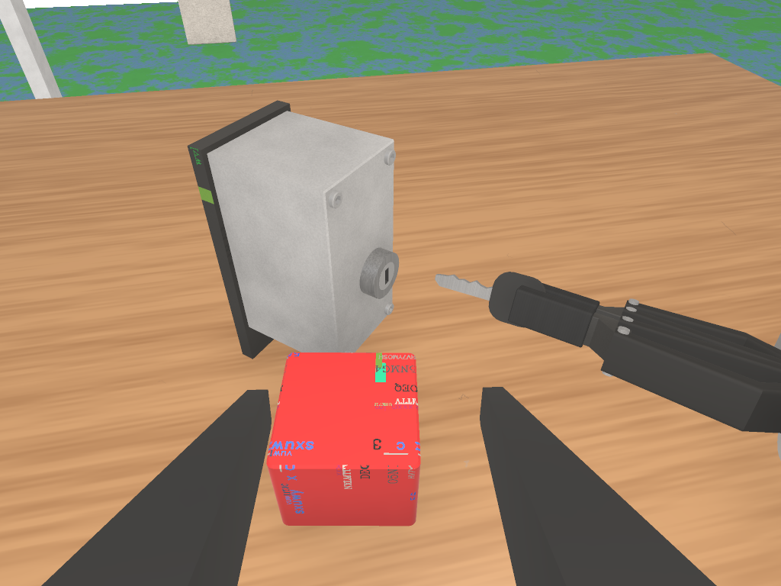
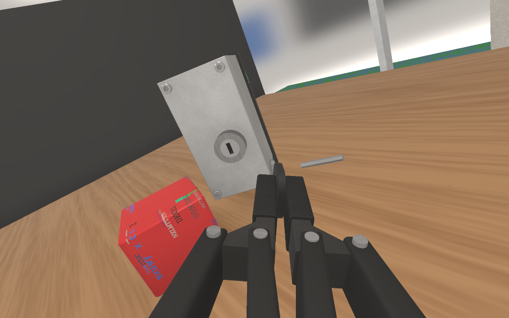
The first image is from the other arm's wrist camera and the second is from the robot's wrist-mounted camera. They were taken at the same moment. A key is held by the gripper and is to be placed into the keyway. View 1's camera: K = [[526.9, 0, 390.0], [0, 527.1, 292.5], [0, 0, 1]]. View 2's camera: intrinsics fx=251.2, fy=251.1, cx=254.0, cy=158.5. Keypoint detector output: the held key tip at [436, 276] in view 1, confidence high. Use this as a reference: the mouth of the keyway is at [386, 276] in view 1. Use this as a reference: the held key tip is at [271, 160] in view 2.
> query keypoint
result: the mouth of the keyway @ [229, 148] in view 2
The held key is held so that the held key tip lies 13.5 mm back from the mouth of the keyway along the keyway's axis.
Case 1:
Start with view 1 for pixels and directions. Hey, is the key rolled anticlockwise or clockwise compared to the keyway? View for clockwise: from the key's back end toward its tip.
Clockwise

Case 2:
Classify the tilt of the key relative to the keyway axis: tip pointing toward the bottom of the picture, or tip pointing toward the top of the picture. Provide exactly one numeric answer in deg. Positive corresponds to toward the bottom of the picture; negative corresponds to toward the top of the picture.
4

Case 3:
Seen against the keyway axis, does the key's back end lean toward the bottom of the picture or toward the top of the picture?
Up

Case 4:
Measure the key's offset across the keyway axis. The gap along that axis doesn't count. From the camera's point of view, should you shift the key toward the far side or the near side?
The near side
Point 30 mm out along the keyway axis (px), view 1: [443, 297]
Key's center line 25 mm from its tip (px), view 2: [274, 176]
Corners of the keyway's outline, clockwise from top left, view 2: [225, 143], [229, 142], [234, 153], [230, 154]
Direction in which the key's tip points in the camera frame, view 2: [-0.02, -0.34, 0.94]
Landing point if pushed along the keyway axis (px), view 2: [271, 153]
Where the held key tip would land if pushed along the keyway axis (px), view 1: [413, 268]
